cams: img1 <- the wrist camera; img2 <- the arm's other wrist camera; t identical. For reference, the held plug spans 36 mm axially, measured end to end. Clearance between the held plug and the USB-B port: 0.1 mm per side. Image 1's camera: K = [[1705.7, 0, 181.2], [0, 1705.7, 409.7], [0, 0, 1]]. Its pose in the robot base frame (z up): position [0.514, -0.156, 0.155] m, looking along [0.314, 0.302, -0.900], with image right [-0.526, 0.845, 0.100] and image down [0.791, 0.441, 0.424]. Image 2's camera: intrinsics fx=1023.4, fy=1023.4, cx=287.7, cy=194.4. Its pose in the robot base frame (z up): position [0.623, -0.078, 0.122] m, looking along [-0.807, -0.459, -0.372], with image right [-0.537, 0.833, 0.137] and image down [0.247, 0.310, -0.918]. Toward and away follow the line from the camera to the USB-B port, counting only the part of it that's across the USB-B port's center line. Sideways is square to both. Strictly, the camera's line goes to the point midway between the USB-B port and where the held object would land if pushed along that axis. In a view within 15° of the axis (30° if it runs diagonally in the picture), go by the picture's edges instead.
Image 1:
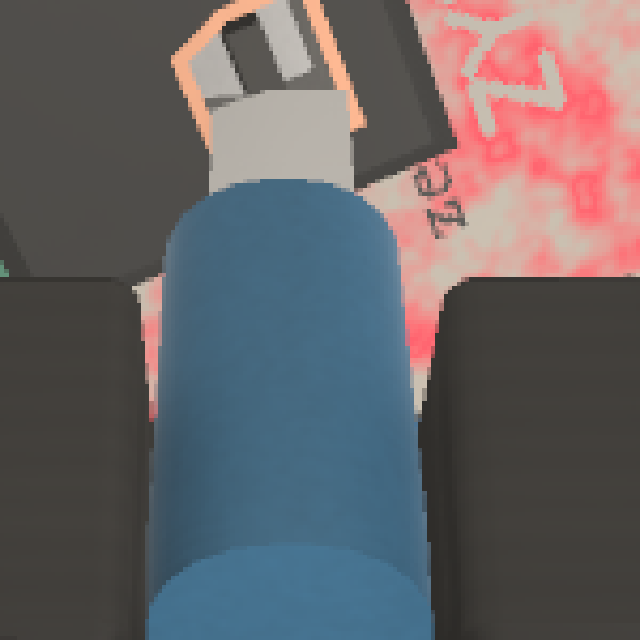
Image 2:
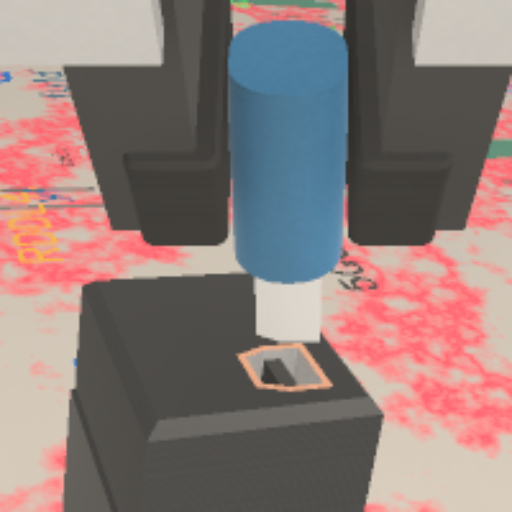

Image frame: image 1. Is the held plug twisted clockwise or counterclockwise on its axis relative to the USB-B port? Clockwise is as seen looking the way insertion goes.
Clockwise
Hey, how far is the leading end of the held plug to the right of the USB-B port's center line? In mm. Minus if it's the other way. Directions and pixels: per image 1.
-1
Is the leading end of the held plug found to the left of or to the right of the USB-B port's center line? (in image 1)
Left
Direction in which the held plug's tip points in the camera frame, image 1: [0.03, -0.68, 0.73]
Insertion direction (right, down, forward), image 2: [-0.14, 0.92, 0.37]
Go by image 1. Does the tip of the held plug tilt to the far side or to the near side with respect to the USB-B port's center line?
Near side
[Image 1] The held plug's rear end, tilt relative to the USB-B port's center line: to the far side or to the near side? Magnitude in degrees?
Far side, 12°
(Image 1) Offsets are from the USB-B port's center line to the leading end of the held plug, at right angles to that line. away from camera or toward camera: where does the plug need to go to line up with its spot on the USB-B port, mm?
toward camera, 1 mm
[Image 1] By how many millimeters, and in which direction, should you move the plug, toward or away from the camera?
1 mm toward the camera
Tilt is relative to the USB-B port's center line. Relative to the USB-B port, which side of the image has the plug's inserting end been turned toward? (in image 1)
Right
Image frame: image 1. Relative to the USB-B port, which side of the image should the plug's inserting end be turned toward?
Left
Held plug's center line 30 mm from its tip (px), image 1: [286, 548]
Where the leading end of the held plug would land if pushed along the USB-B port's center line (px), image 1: [258, 111]
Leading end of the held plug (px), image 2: [288, 318]
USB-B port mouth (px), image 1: [264, 80]
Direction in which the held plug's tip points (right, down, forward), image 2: [0.00, 0.77, 0.64]
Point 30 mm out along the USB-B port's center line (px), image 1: [364, 253]
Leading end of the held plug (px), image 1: [278, 149]
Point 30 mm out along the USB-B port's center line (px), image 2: [318, 136]
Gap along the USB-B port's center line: 8 mm
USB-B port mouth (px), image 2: [282, 367]
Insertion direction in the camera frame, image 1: [-0.10, -0.42, 0.90]
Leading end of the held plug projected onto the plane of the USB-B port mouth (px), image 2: [279, 375]
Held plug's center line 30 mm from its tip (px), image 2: [288, 107]
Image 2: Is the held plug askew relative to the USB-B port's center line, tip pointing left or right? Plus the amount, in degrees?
Right, 6°
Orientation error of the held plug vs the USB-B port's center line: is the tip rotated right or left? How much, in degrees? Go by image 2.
Right, 6°
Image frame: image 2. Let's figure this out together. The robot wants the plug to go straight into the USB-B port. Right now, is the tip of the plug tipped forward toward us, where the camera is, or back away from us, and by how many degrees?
Back away from us, 18 degrees.
